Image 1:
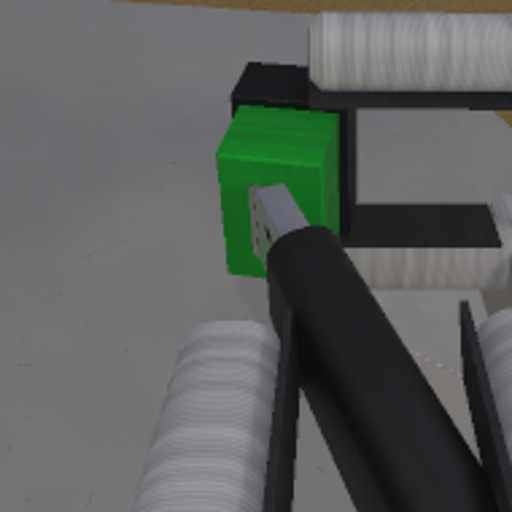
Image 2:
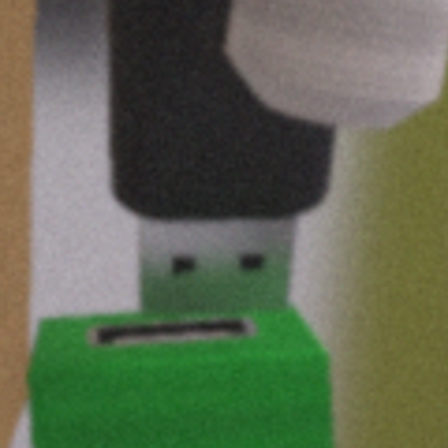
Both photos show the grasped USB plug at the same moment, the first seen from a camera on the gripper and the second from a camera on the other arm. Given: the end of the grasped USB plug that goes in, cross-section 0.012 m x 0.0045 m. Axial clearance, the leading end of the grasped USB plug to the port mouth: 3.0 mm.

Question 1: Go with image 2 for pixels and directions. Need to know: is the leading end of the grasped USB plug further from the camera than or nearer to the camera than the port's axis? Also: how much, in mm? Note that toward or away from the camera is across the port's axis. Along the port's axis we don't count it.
nearer, 0.6 mm
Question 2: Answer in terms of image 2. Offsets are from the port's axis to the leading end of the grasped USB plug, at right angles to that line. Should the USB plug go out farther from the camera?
Yes
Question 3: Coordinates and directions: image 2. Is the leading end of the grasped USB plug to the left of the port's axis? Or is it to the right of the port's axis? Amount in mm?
right, 3.5 mm
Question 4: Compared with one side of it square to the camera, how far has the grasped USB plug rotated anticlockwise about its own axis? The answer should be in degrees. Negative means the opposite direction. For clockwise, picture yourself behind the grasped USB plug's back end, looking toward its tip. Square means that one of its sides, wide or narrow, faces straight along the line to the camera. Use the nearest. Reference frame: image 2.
9
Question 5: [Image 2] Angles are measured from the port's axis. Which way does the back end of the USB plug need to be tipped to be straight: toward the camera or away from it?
The back end needs to be tipped away from the camera.
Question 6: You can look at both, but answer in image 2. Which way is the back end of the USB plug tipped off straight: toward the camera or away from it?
The back end is tipped toward the camera.
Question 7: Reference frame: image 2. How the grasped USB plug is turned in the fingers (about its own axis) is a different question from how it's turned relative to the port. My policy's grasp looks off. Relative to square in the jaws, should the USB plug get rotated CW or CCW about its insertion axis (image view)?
CCW
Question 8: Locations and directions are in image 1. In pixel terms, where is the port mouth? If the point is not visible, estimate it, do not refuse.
[271, 223]
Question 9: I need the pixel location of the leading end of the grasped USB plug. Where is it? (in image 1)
[271, 220]
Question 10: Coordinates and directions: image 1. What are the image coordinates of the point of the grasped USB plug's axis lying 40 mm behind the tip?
[403, 467]
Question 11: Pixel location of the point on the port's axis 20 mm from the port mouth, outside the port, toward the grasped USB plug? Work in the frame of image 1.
[233, 333]
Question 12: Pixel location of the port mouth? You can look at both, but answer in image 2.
[171, 331]
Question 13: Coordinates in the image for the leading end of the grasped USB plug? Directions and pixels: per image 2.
[211, 295]
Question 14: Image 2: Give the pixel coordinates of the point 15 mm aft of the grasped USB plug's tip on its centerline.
[219, 150]
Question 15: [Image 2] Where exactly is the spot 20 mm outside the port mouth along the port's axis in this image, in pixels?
[156, 90]
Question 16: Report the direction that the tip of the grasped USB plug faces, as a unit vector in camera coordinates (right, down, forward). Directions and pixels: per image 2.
[0.01, 0.84, 0.54]
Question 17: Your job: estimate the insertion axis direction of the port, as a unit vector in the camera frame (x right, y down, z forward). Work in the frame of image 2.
[0.06, 1.00, 0.01]
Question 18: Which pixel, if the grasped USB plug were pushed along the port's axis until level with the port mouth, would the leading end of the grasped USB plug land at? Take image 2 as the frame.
[213, 331]
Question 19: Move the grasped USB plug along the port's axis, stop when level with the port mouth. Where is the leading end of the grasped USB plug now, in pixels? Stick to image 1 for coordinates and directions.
[276, 206]
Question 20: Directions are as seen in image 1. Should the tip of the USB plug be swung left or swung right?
It should be swung right.
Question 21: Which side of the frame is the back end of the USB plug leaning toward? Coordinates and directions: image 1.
Right
